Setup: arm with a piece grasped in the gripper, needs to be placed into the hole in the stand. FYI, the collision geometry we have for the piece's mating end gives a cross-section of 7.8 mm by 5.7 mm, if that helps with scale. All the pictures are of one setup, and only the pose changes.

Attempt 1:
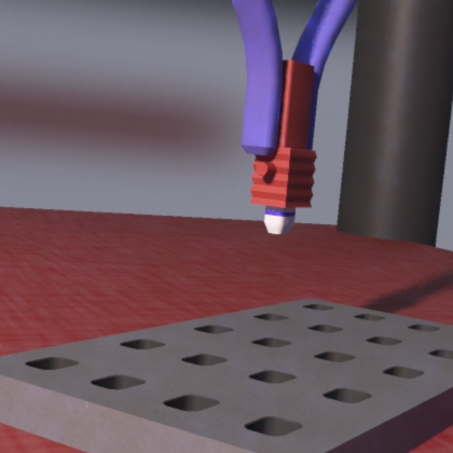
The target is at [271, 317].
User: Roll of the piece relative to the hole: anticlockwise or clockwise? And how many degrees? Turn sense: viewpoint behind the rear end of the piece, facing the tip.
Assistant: 0 degrees
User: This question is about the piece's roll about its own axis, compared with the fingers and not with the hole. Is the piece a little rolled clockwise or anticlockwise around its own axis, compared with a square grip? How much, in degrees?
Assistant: 0 degrees
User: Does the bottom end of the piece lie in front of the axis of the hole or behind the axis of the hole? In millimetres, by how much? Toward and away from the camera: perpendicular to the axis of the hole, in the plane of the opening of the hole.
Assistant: Behind, 0.2 mm
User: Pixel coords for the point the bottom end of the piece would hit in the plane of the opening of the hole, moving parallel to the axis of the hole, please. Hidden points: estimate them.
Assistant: [270, 316]
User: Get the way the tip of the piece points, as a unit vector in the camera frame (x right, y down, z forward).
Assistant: [-0.09, 0.99, 0.12]

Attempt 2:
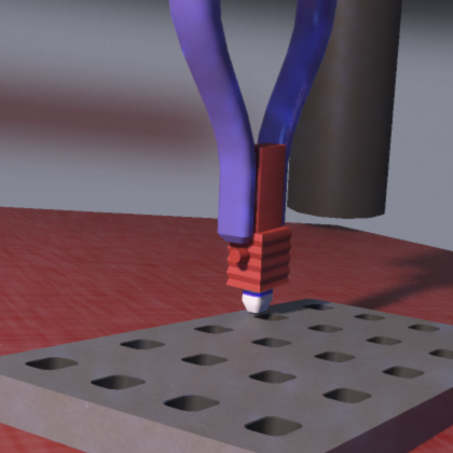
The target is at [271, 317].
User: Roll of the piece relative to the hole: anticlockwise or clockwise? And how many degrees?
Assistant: Clockwise, 2 degrees
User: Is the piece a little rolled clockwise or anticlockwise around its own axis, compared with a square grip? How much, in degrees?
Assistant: Clockwise, 7 degrees
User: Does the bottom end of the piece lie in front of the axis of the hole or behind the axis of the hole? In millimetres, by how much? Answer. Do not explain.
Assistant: Behind, 2.4 mm
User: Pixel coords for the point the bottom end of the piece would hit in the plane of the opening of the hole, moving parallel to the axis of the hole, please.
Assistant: [256, 314]
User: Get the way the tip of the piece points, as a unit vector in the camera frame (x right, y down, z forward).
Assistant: [-0.05, 0.97, 0.23]

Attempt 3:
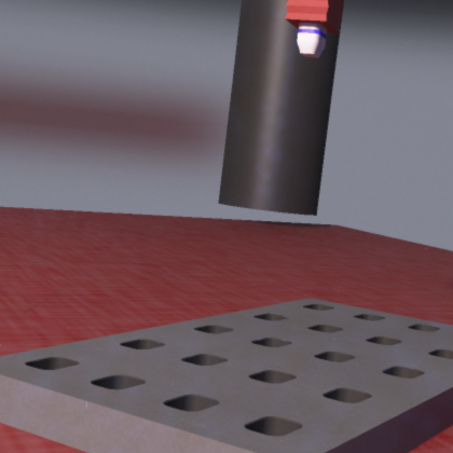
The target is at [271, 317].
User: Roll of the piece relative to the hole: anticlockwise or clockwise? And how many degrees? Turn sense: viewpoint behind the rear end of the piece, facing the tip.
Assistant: Anticlockwise, 13 degrees
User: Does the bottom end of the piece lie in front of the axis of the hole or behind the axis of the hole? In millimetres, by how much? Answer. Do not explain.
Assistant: In front, 1.9 mm
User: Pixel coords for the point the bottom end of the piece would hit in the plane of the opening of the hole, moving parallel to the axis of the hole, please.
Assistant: [283, 319]
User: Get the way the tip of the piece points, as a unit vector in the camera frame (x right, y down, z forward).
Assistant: [-0.12, 0.99, 0.06]

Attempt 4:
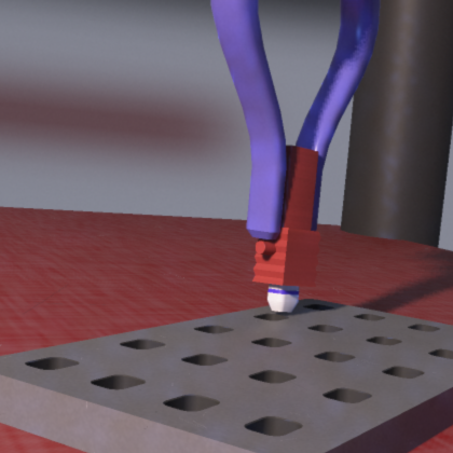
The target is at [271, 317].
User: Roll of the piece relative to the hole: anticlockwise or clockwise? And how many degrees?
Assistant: Clockwise, 11 degrees
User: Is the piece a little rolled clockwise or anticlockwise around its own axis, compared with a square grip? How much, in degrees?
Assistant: Clockwise, 10 degrees
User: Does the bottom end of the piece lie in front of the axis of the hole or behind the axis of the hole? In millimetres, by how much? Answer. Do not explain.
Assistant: Behind, 4.0 mm
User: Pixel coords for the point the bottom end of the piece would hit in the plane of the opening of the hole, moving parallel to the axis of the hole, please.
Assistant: [281, 315]
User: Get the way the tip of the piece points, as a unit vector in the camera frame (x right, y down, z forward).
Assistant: [-0.10, 1.00, 0.01]

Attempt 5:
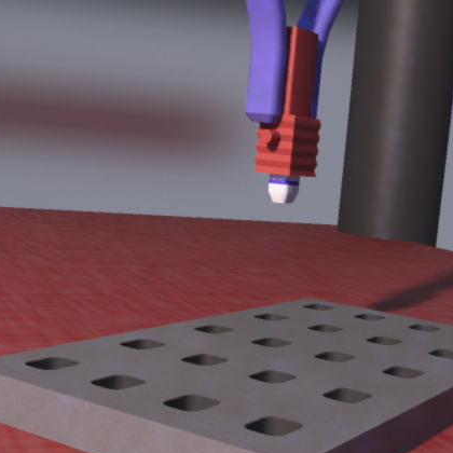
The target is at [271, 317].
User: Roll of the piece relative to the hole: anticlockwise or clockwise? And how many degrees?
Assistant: 0 degrees
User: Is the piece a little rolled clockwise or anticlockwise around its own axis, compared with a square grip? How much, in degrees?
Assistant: 0 degrees
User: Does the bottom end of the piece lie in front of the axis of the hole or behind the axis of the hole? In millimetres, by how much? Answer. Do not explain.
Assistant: 0.0 mm
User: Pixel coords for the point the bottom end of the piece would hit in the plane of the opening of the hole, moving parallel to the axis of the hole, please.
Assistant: [271, 317]
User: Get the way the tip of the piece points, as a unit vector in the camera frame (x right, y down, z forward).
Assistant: [-0.10, 0.99, 0.12]

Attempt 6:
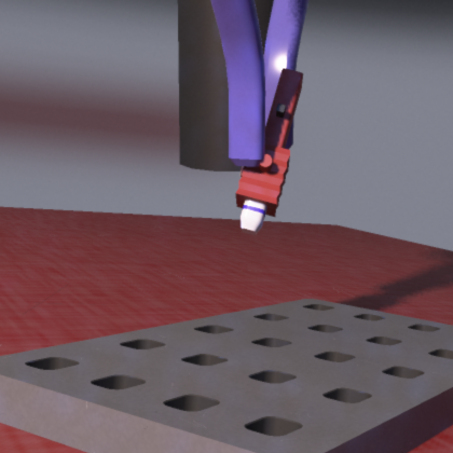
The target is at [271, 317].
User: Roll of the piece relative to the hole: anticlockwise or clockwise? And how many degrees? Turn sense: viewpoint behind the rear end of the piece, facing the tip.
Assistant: Anticlockwise, 29 degrees
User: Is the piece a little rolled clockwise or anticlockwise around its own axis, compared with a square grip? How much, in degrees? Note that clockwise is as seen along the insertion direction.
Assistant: Anticlockwise, 11 degrees
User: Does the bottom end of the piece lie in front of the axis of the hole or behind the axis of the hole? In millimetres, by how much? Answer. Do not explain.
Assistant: In front, 0.5 mm
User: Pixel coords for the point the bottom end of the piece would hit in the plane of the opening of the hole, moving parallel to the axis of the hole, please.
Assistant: [240, 314]
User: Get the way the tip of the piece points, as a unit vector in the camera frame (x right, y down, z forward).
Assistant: [-0.26, 0.95, -0.19]

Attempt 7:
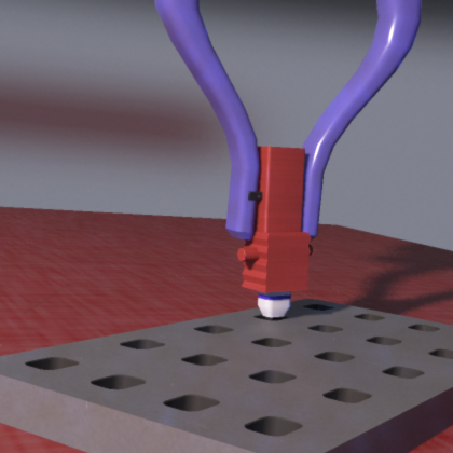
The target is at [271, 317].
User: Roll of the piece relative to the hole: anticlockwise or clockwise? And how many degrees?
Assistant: Clockwise, 23 degrees
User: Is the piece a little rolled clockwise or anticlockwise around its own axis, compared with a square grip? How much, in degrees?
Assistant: Anticlockwise, 9 degrees
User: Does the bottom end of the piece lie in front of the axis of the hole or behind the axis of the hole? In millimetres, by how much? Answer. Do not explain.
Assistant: In front, 1.8 mm
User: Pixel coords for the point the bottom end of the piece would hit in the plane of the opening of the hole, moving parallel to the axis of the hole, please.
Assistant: [273, 318]
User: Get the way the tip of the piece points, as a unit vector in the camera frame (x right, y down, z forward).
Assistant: [-0.05, 0.99, 0.11]

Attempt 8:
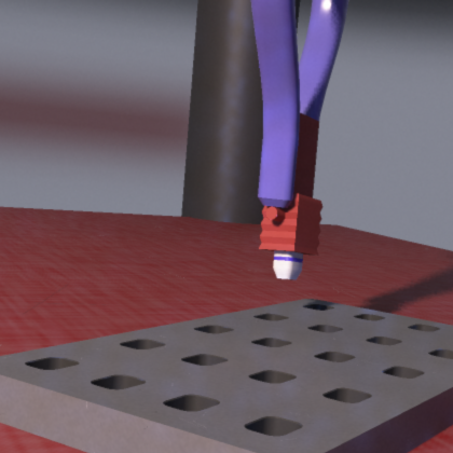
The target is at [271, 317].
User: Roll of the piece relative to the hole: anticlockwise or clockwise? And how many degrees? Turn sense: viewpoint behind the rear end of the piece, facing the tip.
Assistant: Anticlockwise, 1 degree
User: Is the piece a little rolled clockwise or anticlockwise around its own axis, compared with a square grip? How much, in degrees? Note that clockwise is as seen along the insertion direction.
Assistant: Clockwise, 16 degrees
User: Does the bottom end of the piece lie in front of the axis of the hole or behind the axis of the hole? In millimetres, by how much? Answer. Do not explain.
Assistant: Behind, 4.6 mm
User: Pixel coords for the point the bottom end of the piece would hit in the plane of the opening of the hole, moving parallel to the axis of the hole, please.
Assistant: [283, 315]
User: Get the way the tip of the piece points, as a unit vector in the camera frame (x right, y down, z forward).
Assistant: [-0.09, 1.00, -0.04]
